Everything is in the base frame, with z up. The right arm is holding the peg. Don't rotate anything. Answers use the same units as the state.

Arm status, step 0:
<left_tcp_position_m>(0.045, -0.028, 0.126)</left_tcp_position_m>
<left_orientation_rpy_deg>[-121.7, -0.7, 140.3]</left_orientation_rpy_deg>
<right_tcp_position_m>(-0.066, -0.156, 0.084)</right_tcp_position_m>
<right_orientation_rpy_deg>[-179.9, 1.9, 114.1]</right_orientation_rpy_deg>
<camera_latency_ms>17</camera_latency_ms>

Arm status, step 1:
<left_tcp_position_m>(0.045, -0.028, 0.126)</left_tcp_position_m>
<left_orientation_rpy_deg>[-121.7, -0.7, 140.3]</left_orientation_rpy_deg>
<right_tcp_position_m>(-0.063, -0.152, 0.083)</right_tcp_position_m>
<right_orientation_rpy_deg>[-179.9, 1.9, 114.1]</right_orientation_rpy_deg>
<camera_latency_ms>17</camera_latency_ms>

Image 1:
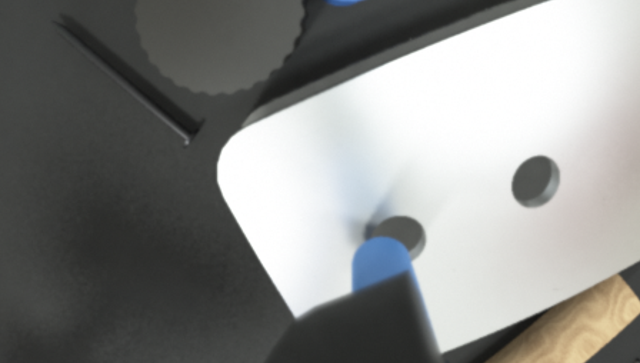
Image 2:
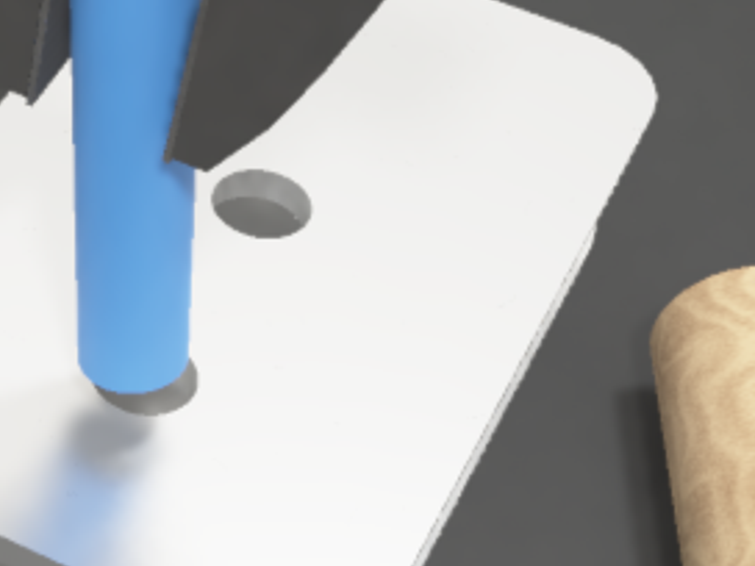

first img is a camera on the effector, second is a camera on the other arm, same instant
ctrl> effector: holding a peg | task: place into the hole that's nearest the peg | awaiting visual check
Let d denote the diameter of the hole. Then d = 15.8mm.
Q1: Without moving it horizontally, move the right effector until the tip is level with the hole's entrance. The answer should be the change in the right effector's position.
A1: (0.000, 0.000, -0.009)

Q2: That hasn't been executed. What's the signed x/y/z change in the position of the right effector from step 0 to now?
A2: (0.003, 0.004, -0.001)

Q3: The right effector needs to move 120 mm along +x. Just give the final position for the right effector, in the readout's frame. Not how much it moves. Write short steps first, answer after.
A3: Now at (-0.063, -0.152, 0.083)
Move by (0.120, 0.000, 0.000)
x: -0.063 + 0.120 = 0.057
y: -0.152 + 0.000 = -0.152
z: 0.083 + 0.000 = 0.083
Answer: (0.057, -0.152, 0.083)
